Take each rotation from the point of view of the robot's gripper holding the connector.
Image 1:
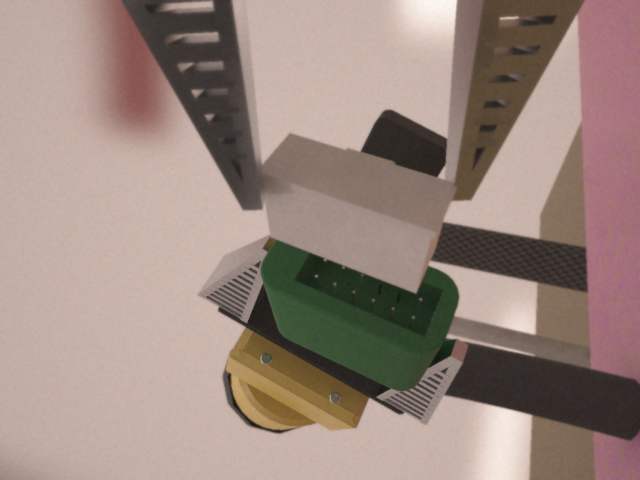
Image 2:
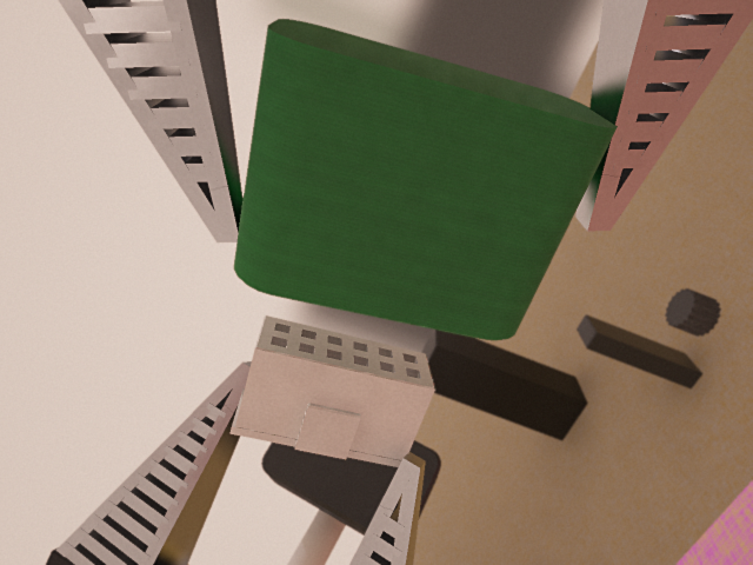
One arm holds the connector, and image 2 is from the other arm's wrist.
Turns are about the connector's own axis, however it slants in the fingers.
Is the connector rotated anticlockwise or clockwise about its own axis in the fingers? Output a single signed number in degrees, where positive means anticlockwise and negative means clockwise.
-28.2
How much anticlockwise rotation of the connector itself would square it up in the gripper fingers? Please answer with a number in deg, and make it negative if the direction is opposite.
28.2
